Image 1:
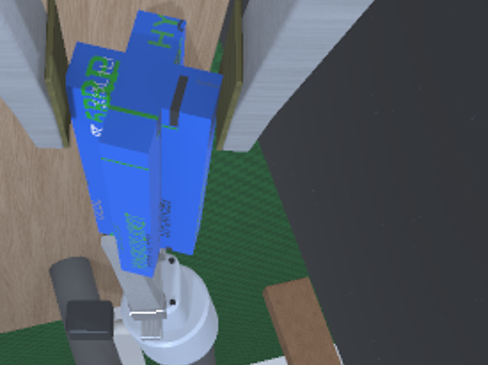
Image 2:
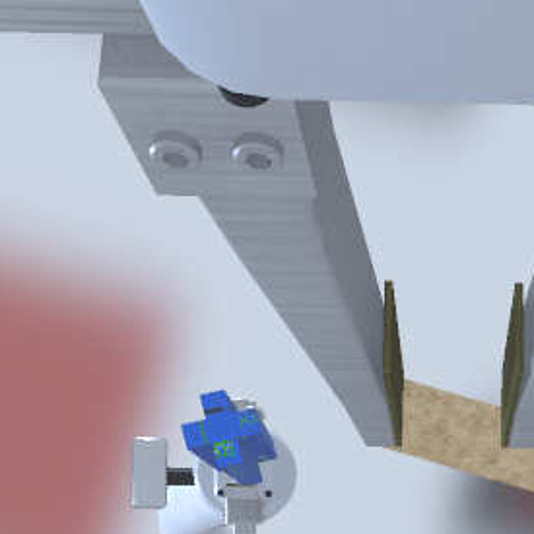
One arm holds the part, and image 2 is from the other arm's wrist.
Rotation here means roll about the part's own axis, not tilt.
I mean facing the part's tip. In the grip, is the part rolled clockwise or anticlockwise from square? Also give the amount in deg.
Anticlockwise, 14.2 deg
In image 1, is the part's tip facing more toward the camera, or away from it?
Away
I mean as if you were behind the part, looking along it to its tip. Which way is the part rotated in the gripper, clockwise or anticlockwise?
Clockwise
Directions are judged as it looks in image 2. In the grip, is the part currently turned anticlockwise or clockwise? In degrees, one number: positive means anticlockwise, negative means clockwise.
14.2
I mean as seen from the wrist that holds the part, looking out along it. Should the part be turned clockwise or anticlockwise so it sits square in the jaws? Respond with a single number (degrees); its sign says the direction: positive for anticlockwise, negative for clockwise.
14.2
